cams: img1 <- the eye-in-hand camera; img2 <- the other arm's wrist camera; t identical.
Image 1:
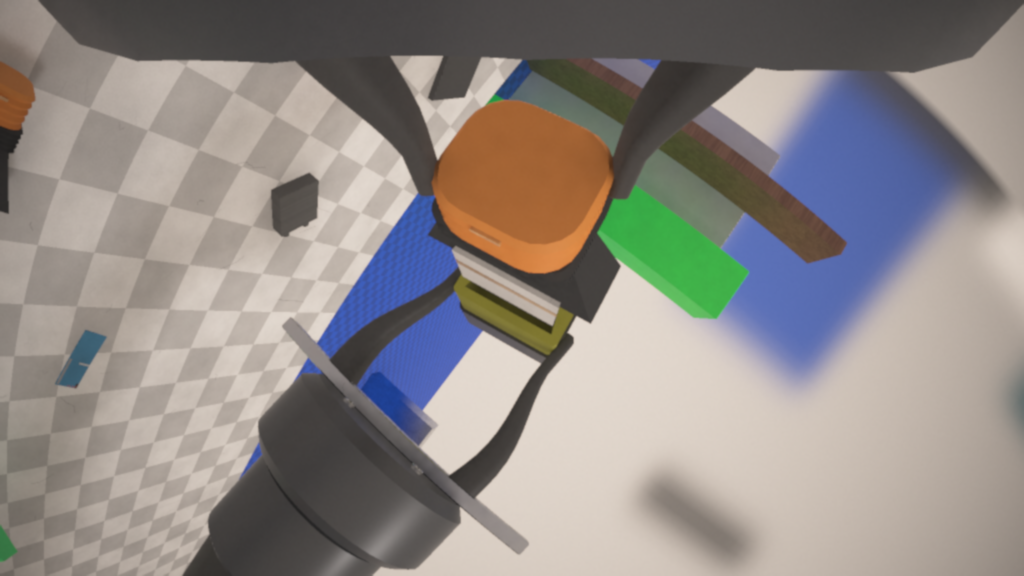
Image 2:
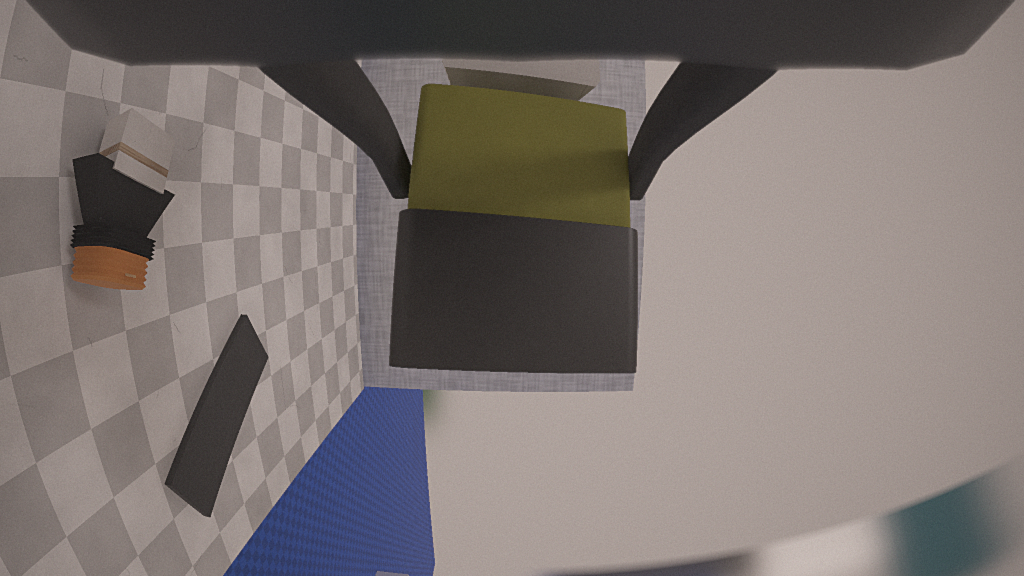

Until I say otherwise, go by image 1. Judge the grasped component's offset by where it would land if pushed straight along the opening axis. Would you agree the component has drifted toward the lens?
No

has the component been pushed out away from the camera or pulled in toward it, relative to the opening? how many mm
pushed out away from the camera, 1.1 mm

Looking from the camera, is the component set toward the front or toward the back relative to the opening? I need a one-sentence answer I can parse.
It is set toward the back.
